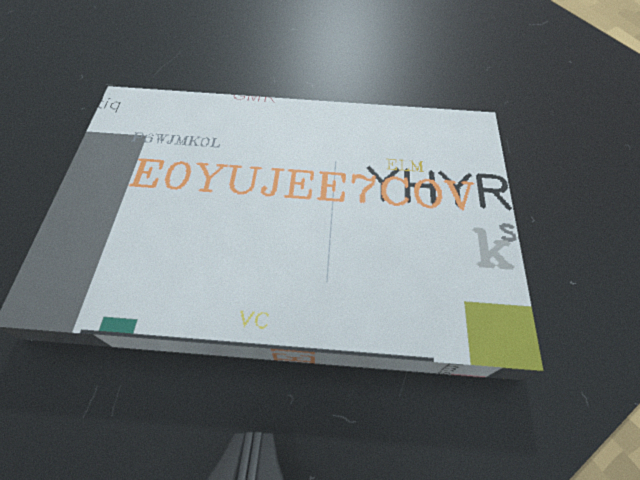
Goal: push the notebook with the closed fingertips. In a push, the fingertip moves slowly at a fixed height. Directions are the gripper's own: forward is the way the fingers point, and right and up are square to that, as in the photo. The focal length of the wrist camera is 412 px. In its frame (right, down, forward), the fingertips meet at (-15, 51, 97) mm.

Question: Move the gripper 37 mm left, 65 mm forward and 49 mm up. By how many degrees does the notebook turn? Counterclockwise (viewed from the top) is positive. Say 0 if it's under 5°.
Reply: -35
